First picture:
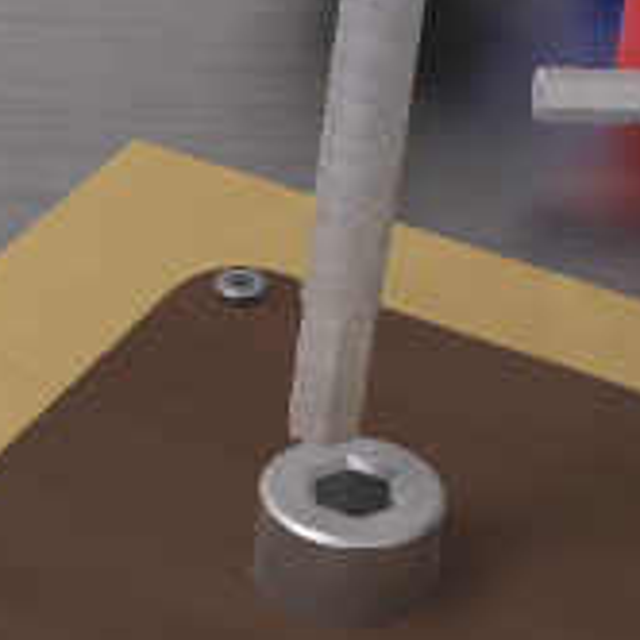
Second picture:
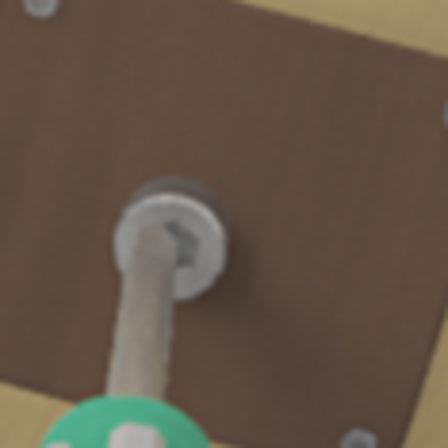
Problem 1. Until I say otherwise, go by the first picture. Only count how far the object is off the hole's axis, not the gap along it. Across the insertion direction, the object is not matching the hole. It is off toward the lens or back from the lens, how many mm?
Toward the lens, 1 mm.
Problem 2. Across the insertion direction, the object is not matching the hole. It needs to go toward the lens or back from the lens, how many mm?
Back from the lens, 1 mm.
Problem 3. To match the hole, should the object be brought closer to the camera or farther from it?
Farther
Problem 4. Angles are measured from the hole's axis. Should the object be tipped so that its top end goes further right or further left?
left
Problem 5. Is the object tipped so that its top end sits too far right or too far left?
right
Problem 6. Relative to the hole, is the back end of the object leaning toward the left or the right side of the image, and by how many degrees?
Toward the right side, 2 degrees
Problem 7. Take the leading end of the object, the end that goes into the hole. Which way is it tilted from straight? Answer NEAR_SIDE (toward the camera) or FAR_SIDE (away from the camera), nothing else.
NEAR_SIDE
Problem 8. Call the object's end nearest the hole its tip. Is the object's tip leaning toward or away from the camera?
It's leaning toward the camera.
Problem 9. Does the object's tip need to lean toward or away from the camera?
It needs to lean away from the camera.
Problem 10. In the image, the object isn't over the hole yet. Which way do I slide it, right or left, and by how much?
Right, 3 mm
